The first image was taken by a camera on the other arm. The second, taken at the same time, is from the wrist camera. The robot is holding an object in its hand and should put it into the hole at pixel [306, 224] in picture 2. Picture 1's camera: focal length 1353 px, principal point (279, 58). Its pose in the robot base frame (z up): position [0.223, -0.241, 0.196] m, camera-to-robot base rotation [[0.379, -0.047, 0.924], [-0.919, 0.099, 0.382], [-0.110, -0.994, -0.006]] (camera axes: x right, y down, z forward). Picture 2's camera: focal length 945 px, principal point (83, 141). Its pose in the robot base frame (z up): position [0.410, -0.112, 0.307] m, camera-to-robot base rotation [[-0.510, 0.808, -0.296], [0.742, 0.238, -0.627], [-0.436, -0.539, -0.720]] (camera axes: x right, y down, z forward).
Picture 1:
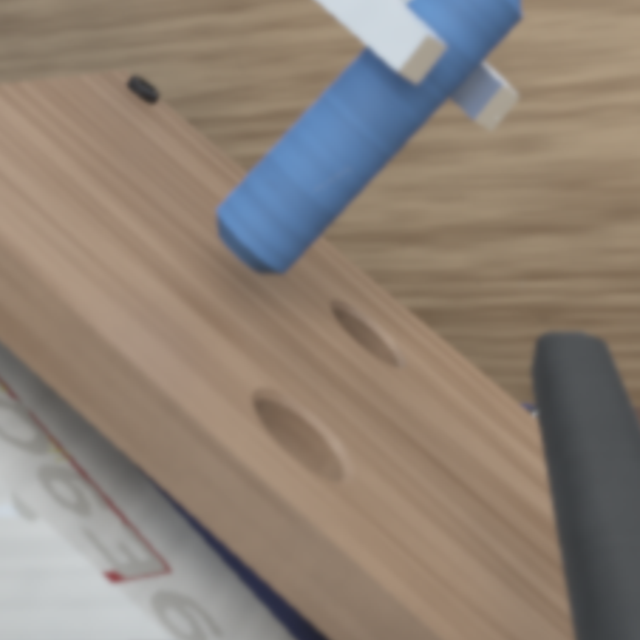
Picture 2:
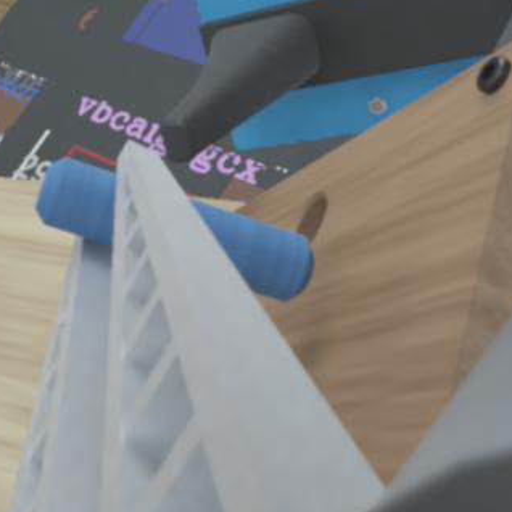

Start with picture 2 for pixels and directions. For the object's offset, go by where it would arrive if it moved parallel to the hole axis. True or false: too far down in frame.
True

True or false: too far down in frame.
True

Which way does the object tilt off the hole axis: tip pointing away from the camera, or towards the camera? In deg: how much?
0°

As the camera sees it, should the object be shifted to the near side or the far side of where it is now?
the far side

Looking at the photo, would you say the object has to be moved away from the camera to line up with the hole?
Yes

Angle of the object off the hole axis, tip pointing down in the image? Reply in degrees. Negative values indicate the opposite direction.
-8

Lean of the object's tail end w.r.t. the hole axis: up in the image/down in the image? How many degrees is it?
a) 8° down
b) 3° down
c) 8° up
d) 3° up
a
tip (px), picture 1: (239, 252)
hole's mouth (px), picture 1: (303, 434)
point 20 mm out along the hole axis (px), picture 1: (425, 287)
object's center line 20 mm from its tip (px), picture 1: (357, 126)
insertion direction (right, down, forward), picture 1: [-0.61, 0.78, 0.16]
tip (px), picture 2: (304, 272)
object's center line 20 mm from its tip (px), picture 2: (186, 233)
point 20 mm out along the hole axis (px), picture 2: (211, 176)
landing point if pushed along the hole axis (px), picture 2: (333, 286)
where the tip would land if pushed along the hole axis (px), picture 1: (211, 287)
